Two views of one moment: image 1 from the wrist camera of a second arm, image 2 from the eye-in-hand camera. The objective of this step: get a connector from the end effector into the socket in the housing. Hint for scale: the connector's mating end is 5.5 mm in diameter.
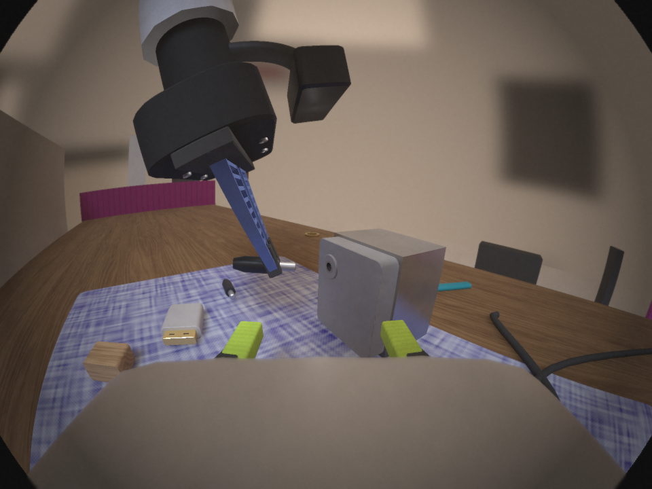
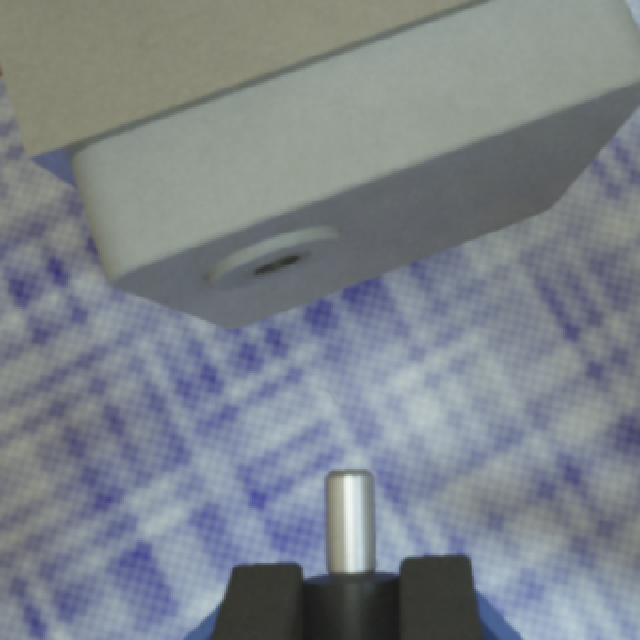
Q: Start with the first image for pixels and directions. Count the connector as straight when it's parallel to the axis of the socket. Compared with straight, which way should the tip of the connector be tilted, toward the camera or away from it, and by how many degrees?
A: Away from the camera, 15°
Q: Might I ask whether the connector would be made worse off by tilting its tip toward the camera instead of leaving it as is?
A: Yes
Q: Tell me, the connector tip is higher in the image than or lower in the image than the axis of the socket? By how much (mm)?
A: 4 mm higher
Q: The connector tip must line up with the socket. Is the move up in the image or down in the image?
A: Down
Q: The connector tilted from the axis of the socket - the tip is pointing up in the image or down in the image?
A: Down
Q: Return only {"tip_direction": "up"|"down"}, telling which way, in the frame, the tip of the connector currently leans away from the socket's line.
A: {"tip_direction": "down"}
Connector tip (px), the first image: [295, 267]
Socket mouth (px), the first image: [328, 266]
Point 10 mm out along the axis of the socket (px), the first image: [316, 269]
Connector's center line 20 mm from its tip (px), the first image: [263, 265]
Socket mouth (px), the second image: [277, 264]
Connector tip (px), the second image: [348, 469]
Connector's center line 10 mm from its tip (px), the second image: [351, 567]
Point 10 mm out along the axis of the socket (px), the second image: [305, 343]
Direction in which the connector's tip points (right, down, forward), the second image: [-0.04, -0.96, 0.29]
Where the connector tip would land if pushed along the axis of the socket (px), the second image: [273, 259]
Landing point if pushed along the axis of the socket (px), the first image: [329, 261]
